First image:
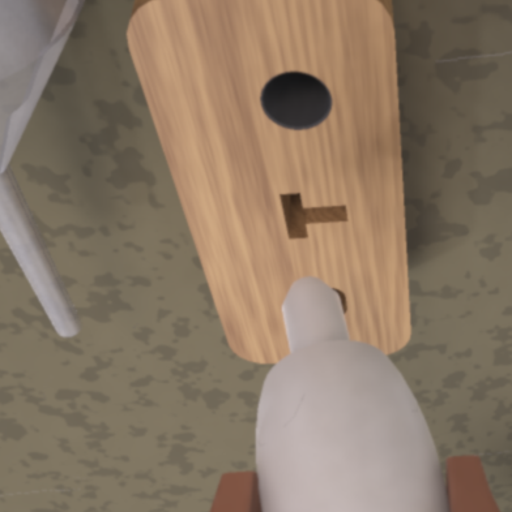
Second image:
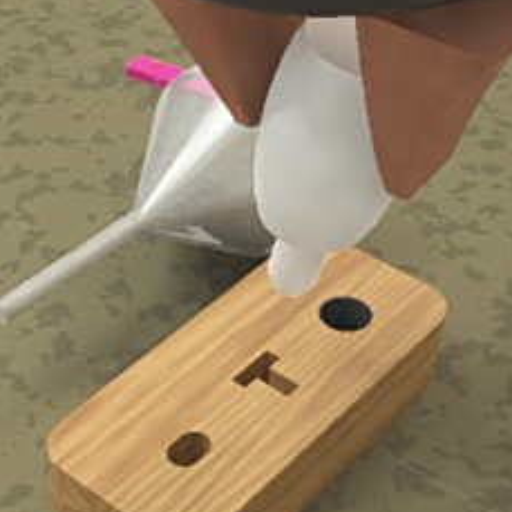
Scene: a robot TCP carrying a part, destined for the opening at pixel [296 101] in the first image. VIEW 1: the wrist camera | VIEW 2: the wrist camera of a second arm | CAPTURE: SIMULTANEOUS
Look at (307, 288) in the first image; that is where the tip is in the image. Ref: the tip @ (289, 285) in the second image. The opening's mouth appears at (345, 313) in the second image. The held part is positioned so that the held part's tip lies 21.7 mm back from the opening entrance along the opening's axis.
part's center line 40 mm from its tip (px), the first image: (353, 493)
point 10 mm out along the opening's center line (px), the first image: (295, 141)
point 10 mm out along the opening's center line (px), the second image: (350, 278)
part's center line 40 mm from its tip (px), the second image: (340, 124)
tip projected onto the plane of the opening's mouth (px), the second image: (280, 365)
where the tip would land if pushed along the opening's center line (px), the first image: (308, 199)
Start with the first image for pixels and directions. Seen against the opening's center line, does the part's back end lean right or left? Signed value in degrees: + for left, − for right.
-10
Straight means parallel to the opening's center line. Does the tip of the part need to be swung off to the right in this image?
Yes.
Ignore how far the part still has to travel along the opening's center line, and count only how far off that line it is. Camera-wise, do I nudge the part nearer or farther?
nearer
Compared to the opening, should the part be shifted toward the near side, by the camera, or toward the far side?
Toward the near side, 21.8 mm.
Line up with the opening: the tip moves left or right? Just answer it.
left
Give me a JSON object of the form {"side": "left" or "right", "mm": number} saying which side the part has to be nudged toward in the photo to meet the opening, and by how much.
{"side": "left", "mm": 2.5}
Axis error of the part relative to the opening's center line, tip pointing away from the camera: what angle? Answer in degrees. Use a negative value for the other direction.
+1
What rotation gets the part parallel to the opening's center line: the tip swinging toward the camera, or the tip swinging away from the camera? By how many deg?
toward, 1°
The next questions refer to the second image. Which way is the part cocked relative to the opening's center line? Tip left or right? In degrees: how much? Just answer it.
left, 9°
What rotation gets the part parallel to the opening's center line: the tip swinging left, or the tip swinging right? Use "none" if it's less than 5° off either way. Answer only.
right
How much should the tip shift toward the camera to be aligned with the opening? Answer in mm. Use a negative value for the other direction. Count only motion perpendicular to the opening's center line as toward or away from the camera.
-18.3
